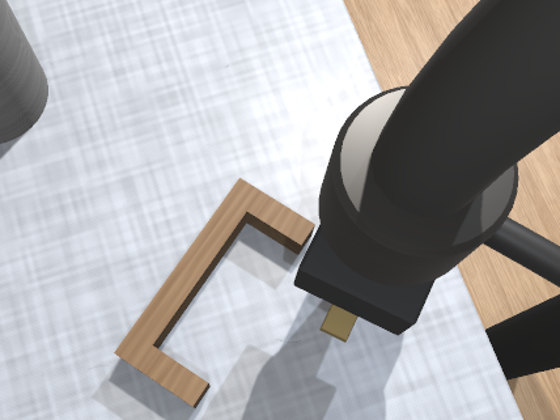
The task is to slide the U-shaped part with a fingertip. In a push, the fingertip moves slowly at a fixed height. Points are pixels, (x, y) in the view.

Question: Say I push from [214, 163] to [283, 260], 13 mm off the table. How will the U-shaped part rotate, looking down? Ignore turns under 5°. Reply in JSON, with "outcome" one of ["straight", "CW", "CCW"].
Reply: {"outcome": "CW"}
